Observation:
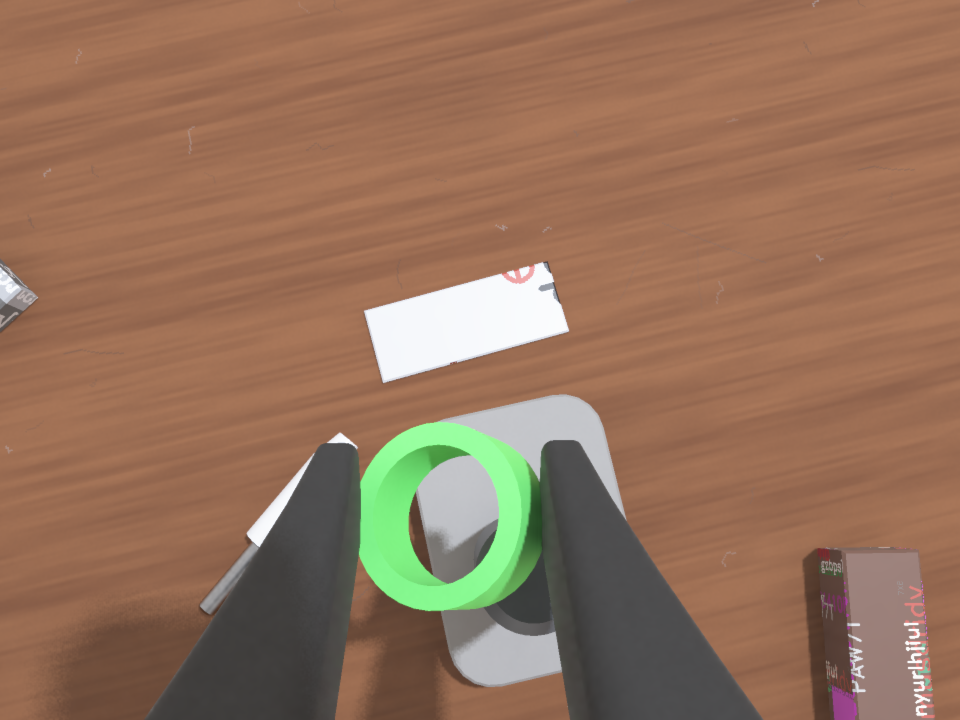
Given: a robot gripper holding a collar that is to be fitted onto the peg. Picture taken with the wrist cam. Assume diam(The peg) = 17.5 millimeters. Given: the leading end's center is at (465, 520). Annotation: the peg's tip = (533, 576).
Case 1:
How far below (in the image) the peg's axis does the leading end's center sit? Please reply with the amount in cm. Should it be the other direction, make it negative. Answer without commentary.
-0.83
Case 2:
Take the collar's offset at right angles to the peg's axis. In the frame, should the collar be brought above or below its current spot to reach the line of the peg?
Below
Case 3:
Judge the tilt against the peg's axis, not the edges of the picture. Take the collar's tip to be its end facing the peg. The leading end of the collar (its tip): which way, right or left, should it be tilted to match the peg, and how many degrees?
Left, 23°
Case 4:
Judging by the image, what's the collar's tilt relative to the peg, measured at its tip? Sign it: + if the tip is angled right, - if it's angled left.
23°
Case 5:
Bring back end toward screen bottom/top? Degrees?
Toward screen bottom, 5°
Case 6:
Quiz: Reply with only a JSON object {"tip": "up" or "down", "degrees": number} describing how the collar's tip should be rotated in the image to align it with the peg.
{"tip": "up", "degrees": 5}
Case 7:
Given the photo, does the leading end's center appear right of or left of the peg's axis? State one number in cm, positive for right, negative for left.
-1.01
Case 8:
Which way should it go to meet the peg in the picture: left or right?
Right
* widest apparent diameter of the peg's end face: 93 px
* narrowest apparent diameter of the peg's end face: 90 px
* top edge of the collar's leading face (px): (468, 434)
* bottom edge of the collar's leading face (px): (462, 609)
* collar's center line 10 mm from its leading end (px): (435, 514)
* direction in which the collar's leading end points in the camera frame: [0.39, 0.24, 0.89]
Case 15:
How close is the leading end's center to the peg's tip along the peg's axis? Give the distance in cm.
Unclear when looking along the axis: roughly 0.00 to 1.30 cm. A side view would help.
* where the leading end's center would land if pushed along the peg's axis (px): (466, 519)
